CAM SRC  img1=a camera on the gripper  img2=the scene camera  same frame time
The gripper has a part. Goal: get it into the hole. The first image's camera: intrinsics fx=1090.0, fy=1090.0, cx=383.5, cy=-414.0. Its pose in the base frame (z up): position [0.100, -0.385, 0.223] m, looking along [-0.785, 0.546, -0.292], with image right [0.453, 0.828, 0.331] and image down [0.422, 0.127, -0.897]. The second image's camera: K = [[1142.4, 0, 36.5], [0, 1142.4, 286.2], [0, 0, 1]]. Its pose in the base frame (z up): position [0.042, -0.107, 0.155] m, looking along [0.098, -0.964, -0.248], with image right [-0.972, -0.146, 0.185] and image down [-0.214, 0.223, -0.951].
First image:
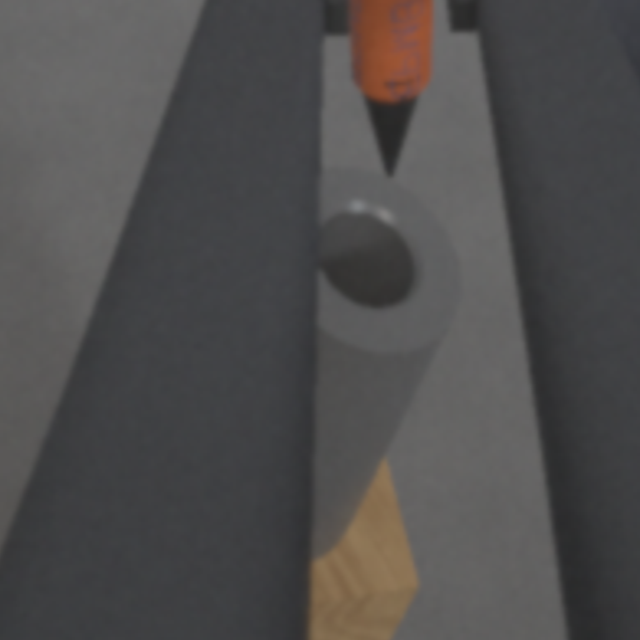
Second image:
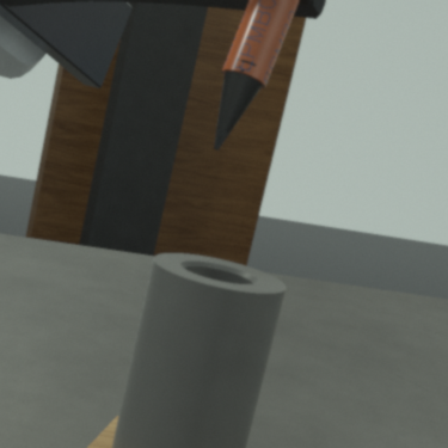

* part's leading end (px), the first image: (390, 174)
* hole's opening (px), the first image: (368, 252)
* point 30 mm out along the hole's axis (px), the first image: (456, 57)
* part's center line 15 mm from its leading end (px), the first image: (391, 58)
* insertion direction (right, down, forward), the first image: [-0.33, 0.90, 0.29]
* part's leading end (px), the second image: (216, 149)
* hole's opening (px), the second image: (219, 272)
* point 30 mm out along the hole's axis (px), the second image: (259, 103)
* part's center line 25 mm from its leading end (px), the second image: (266, 20)
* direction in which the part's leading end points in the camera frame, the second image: [-0.37, 0.93, -0.03]
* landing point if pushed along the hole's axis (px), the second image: (191, 257)
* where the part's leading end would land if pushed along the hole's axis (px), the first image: (329, 309)
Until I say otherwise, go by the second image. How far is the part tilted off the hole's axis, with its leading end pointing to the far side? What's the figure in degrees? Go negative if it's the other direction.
-17
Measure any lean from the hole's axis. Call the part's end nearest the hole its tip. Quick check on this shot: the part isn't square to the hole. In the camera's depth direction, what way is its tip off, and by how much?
Toward the camera, 17°
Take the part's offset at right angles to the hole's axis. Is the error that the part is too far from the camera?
Yes
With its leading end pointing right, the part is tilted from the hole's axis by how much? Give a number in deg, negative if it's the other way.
-8
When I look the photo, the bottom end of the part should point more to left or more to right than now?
right
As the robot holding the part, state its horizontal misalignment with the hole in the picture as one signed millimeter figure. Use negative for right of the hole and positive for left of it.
+5.5 mm
